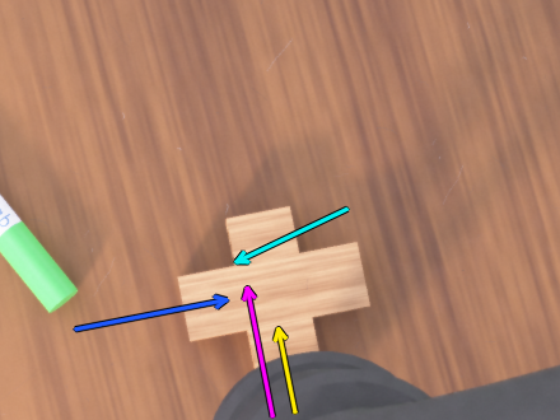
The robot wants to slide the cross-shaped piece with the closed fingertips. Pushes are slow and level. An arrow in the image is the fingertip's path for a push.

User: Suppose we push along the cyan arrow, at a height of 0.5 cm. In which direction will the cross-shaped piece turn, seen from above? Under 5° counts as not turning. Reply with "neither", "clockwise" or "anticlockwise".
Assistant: anticlockwise
